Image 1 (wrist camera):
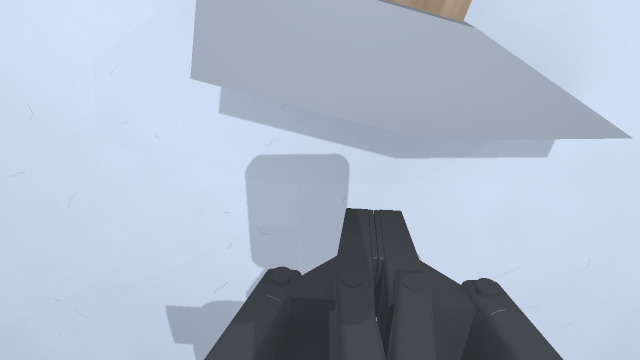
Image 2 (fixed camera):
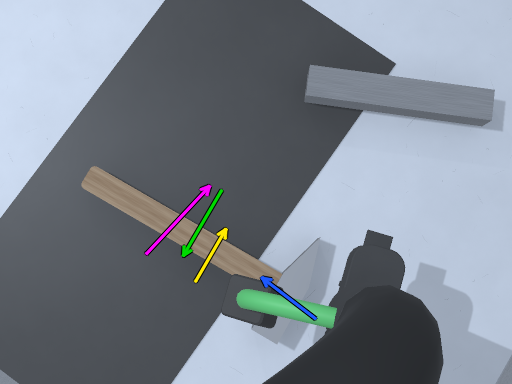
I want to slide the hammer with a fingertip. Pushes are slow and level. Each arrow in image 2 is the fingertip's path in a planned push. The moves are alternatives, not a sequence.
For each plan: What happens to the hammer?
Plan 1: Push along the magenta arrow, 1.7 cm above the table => It slides, and turns clockwise by about 35° (seen from above).
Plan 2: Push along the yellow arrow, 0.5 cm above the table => It slides, and turns clockwise by about 30° (seen from above).
